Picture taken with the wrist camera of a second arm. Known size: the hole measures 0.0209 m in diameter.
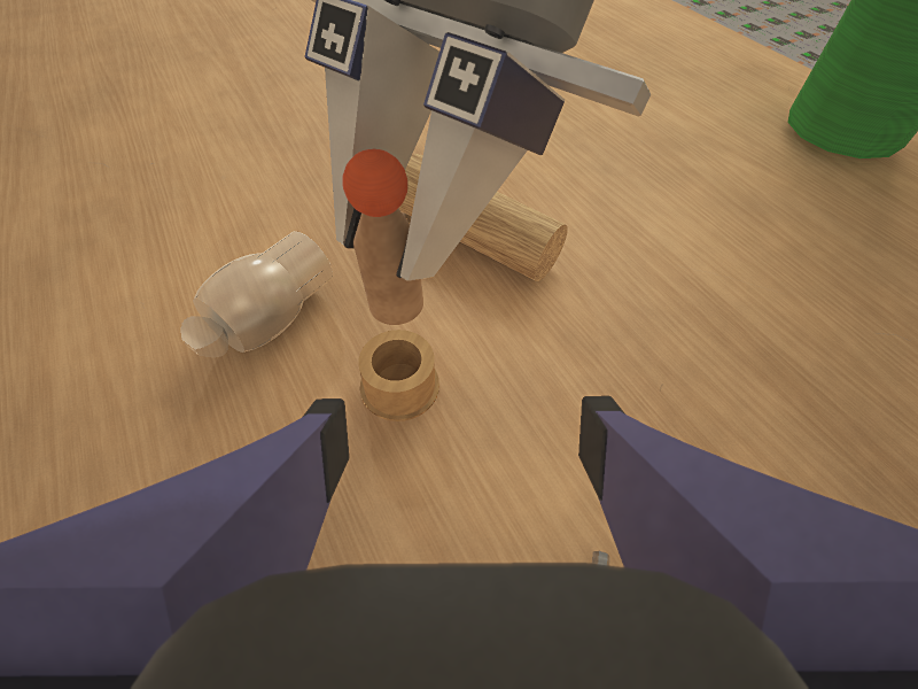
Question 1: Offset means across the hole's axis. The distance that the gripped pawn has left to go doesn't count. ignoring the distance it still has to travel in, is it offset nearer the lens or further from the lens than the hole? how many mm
further from the lens, 6.3 mm
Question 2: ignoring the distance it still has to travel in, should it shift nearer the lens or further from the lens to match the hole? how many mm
nearer the lens, 6.3 mm
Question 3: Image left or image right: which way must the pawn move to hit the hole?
Image left
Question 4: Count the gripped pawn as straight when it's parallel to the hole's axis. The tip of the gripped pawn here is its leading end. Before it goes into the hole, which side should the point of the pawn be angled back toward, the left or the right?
It should be angled back toward the left.
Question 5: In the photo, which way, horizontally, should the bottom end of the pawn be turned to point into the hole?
Left
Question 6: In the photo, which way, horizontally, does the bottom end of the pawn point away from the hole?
Right
